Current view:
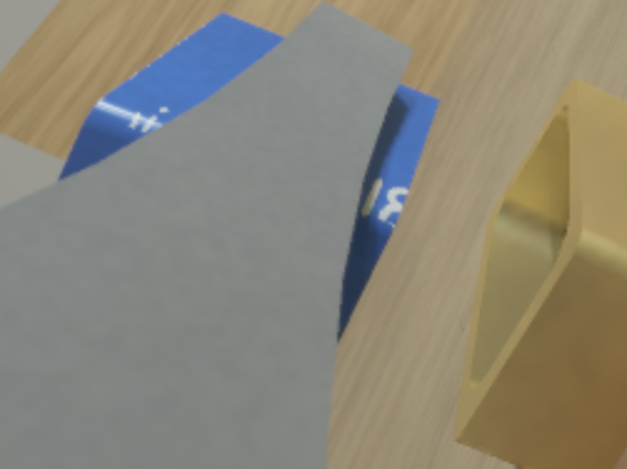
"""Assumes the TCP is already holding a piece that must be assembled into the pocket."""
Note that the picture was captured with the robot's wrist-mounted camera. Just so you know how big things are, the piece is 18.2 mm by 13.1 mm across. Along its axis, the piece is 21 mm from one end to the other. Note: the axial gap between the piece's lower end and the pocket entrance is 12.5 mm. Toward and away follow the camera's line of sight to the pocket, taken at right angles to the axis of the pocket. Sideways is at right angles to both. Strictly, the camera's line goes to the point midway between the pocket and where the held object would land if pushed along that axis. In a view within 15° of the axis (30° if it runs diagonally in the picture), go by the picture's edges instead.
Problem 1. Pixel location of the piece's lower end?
(391, 213)
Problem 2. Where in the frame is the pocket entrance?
(525, 226)
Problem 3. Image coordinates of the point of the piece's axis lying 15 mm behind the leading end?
(215, 148)
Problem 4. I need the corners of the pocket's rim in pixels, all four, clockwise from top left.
(568, 94), (570, 240), (464, 409), (494, 216)
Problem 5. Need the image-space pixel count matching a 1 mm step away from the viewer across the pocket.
2.8
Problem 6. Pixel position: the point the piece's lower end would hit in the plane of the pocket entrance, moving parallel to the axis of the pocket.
(522, 272)
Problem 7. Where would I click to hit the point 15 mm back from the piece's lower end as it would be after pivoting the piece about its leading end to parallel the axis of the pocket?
(220, 137)
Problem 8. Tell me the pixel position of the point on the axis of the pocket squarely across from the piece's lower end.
(406, 171)
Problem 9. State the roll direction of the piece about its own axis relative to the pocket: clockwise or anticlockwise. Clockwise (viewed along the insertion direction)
Anticlockwise
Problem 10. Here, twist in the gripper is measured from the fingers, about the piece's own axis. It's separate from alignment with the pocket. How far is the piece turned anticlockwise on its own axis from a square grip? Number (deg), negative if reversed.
11.7
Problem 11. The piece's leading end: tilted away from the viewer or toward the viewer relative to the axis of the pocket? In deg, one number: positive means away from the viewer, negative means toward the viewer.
-2.4
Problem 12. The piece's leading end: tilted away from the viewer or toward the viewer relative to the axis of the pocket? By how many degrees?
2.4 degrees toward
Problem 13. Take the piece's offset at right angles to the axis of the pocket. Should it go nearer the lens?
No
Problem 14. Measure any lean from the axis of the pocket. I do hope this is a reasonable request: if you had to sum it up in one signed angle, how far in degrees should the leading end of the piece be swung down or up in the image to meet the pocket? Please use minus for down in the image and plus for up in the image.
-3.3°
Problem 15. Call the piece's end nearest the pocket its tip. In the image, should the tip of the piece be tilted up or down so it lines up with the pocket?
down
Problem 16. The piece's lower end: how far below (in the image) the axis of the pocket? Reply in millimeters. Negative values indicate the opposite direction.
3.4
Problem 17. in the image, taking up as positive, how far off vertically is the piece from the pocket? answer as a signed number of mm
-3.4 mm
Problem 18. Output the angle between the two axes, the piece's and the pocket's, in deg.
4.1
